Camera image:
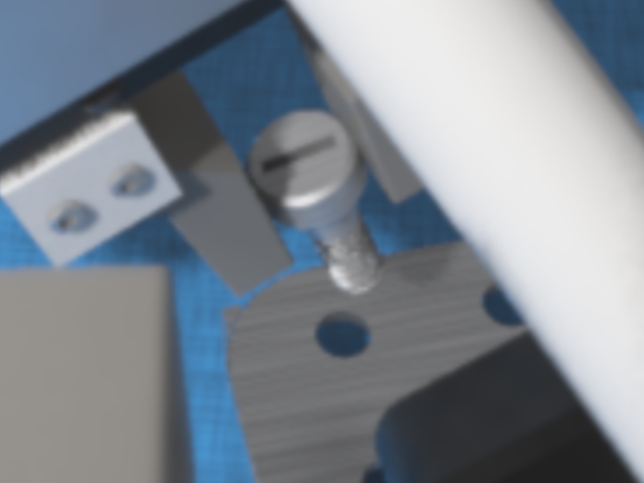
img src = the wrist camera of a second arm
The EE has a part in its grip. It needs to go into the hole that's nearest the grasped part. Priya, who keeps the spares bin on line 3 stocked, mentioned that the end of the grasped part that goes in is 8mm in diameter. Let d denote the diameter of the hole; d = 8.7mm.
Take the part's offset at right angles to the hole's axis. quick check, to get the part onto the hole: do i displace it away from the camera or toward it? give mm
away from the camera, 3.8 mm
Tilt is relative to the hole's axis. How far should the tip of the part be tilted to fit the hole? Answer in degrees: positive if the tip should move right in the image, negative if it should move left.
-17°
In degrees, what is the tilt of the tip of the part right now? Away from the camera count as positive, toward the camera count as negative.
+8°
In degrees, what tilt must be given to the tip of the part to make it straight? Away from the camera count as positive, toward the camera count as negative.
-8°
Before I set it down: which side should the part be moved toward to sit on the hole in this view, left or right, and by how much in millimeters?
Left, 1.6 millimeters
